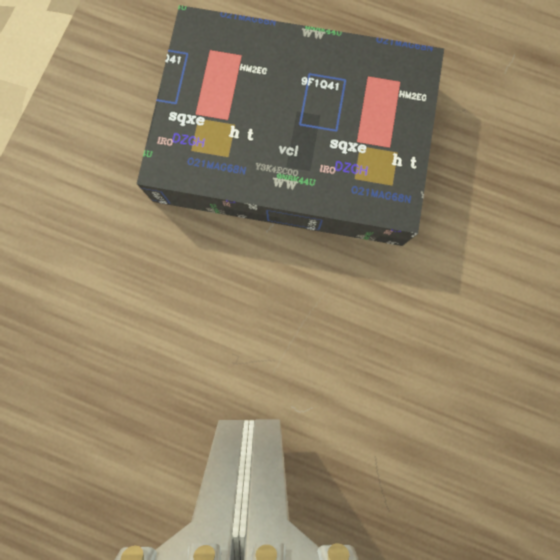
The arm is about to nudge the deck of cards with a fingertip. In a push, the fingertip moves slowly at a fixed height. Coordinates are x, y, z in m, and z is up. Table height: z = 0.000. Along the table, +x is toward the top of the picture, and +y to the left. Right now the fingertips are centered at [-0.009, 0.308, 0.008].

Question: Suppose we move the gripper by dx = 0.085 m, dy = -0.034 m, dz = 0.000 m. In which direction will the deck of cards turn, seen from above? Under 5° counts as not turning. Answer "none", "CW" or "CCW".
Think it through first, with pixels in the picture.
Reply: The push goes from [250, 441] to [353, 183].
In the picture, it goes mostly up.
The center of mass is at [293, 128].
The push's line passes right of the center of mass.
Pushing up, right of the center of mass, turns it counterclockwise.
Answer: CCW
